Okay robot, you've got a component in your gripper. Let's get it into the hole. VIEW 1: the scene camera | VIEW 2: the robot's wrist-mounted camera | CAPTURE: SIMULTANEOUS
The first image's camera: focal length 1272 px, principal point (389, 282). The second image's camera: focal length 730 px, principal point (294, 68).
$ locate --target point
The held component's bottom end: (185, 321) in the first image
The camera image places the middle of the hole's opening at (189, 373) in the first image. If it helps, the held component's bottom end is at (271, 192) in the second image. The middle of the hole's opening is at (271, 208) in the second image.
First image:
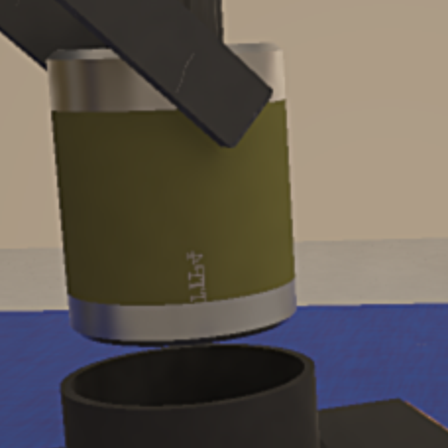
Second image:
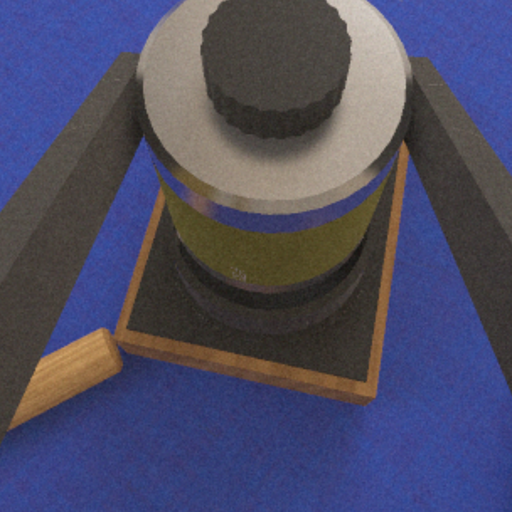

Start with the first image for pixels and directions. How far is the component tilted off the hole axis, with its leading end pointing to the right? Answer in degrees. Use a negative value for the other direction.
0

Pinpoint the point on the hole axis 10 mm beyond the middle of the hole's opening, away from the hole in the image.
(186, 334)

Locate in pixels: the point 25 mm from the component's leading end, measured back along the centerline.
(178, 222)

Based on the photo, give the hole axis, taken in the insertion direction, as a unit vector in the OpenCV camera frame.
[0.04, 0.98, 0.19]

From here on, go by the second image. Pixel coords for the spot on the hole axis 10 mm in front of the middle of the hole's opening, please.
(272, 196)

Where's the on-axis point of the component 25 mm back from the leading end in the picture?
(272, 158)

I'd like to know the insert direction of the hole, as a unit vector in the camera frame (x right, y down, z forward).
[-0.03, 0.49, 0.87]

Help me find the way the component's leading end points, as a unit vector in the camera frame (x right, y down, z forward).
[-0.04, 0.49, 0.87]

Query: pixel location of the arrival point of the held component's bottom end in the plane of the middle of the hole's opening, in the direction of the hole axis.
(271, 208)

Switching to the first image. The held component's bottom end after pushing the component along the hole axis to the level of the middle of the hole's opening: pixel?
(189, 373)
